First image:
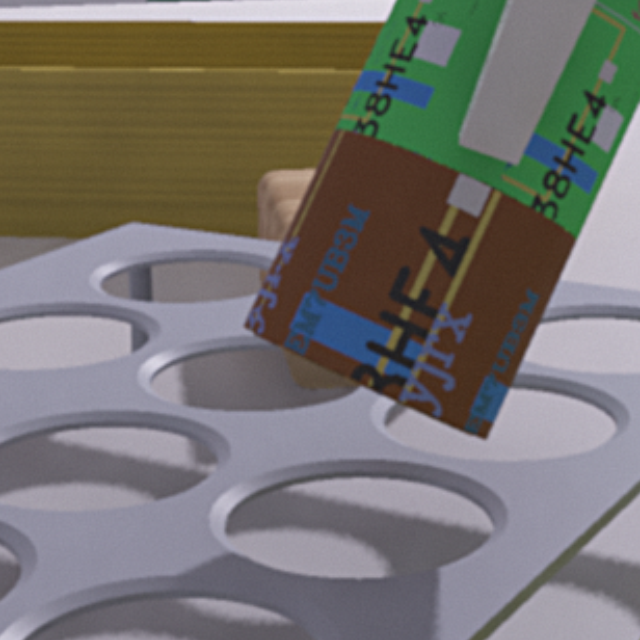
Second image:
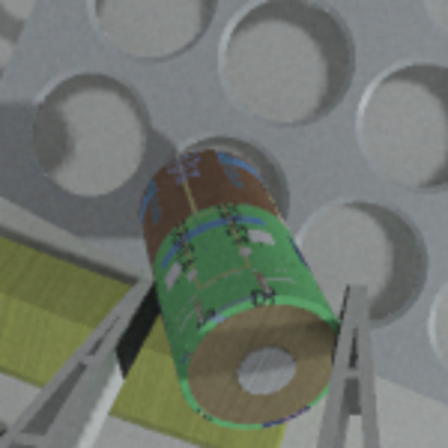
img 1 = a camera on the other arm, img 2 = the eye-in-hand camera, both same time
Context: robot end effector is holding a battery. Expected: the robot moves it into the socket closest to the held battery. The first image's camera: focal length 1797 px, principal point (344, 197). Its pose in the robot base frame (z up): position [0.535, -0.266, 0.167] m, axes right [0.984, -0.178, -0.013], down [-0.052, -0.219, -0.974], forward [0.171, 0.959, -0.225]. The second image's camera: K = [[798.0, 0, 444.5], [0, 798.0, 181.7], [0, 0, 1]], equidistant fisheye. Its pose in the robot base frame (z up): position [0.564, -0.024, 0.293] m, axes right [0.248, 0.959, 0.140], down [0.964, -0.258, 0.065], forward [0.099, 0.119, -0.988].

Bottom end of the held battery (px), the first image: (363, 385)
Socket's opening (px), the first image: (358, 513)
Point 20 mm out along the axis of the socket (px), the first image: (356, 362)
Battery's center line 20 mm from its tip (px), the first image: (431, 237)
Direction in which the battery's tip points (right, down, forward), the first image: [-0.42, 0.90, -0.08]
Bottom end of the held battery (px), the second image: (204, 209)
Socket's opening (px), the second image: (220, 199)
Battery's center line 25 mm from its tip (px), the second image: (224, 264)
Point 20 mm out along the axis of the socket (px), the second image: (209, 206)
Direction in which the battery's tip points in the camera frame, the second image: [-0.43, -0.46, 0.78]
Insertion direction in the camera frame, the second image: [-0.14, -0.07, 0.99]
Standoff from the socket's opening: 0.0177 m
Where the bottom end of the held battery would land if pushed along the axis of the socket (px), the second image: (214, 202)
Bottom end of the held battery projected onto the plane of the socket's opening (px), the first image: (364, 519)
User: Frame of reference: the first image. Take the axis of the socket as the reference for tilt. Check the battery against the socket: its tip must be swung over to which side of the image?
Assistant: Right
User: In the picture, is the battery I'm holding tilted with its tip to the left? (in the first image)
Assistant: Yes
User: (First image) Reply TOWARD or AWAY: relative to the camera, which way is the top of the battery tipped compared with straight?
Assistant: AWAY
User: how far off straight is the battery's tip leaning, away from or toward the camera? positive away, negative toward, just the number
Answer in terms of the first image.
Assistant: -18°
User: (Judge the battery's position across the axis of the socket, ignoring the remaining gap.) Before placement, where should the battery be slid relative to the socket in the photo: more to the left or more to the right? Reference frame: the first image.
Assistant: It should be slid more to the left.
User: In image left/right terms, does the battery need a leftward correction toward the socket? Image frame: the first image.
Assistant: Yes
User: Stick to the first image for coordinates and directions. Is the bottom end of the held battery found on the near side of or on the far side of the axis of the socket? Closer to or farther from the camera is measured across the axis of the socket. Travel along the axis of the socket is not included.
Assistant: Near side
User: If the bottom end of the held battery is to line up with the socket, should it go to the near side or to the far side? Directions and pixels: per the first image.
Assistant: Far side
